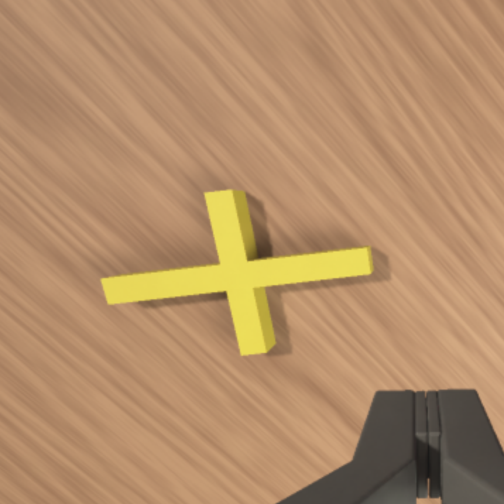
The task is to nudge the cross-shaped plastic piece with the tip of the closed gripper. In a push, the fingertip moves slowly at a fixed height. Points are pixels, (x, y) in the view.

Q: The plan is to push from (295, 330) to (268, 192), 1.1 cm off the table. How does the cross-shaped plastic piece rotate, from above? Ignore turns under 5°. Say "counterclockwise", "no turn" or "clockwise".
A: counterclockwise
